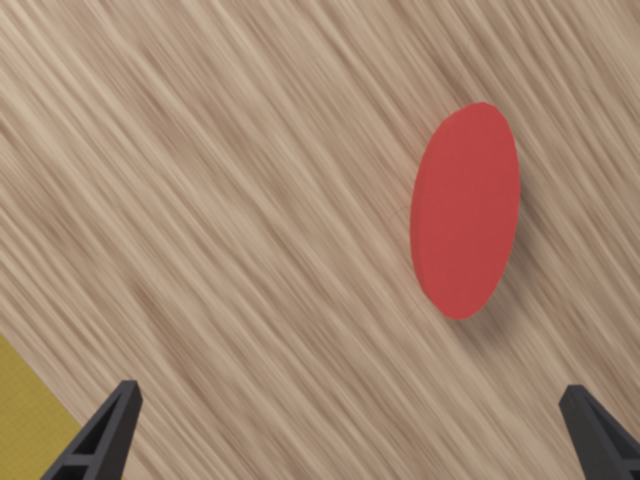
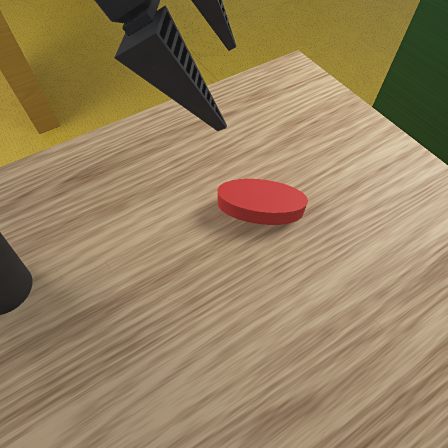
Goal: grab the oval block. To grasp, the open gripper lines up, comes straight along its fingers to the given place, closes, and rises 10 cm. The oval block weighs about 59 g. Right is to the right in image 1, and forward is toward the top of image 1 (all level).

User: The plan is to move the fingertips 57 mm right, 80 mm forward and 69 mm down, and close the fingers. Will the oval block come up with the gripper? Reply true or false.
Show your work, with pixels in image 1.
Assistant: Open fingertips: (348, 107) and (635, 111)
Their height above the table: 39 mm
Way in: clear.
Between the pads: nothing. They close 17 mm short of it.
Answer: false

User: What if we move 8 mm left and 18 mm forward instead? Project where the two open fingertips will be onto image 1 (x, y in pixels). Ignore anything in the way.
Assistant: (103, 321) and (534, 326)

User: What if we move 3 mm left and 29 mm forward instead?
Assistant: (121, 280) and (556, 285)

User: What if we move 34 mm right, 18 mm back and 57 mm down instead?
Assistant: (288, 370) and (575, 373)

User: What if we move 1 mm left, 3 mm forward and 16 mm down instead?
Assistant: (154, 356) and (530, 360)
